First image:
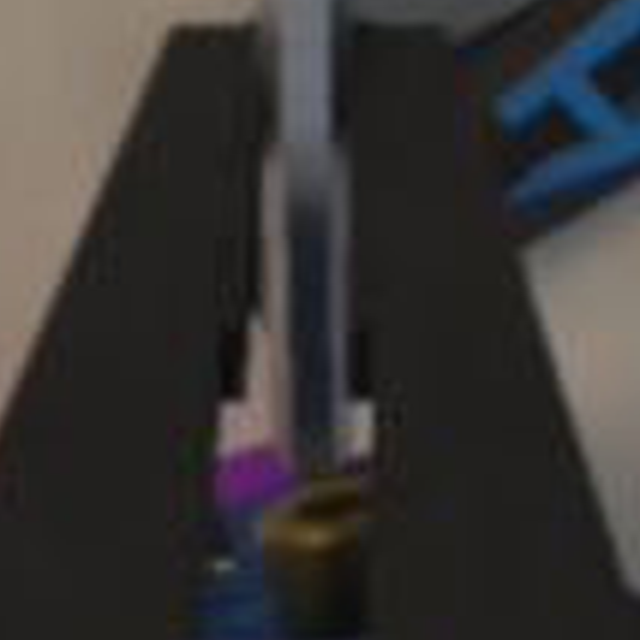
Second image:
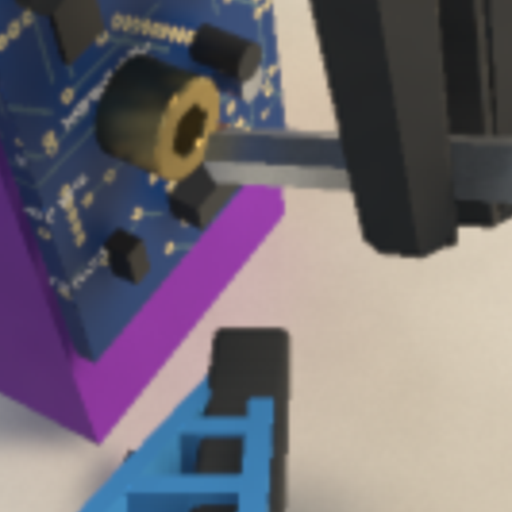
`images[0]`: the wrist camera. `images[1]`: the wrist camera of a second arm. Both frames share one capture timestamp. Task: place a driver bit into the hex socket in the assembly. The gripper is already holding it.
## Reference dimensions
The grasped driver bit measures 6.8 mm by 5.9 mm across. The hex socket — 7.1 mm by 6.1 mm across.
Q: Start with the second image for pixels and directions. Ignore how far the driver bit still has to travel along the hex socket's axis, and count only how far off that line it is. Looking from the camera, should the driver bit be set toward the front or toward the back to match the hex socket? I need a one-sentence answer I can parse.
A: It should be set toward the front.
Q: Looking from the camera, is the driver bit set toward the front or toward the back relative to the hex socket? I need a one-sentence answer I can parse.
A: It is set toward the back.
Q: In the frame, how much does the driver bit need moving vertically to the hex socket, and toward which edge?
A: 1 mm, toward the top edge
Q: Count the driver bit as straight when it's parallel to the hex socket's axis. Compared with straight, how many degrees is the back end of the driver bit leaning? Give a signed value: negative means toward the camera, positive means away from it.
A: -20°
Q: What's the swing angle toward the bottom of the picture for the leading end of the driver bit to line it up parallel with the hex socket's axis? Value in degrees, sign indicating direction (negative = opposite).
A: -14
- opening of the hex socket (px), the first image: (333, 504)
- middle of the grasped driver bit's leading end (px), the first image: (314, 451)
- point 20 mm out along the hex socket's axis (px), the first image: (281, 267)
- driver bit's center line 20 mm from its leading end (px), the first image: (310, 251)
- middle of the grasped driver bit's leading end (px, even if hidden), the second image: (219, 154)
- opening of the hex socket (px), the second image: (190, 131)
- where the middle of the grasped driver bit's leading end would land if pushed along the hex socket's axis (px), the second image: (191, 142)
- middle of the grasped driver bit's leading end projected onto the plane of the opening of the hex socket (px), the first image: (324, 498)
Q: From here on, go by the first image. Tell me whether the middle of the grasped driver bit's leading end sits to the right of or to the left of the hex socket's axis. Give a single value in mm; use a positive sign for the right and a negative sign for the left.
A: -1
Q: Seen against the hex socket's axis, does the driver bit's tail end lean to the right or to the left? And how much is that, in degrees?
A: 8° right
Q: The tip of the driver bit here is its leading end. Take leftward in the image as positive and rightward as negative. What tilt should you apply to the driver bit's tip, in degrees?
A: -8°
